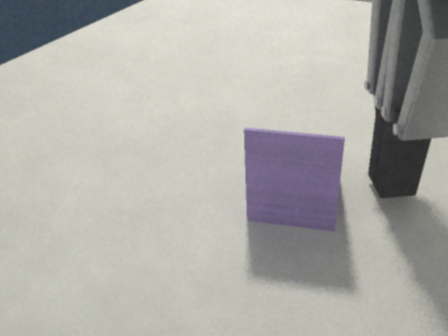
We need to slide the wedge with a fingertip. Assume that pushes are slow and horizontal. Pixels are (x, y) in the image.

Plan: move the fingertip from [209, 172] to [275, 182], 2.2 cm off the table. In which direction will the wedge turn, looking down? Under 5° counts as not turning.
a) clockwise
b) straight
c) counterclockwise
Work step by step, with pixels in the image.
In the image, it goes mostly right.
The center of mass is at [295, 177]. Projected to the push's height, it's at [295, 169].
The push's line passes below the center of mass.
Pushing right, below the center of mass, turns it counterclockwise.
Answer: c
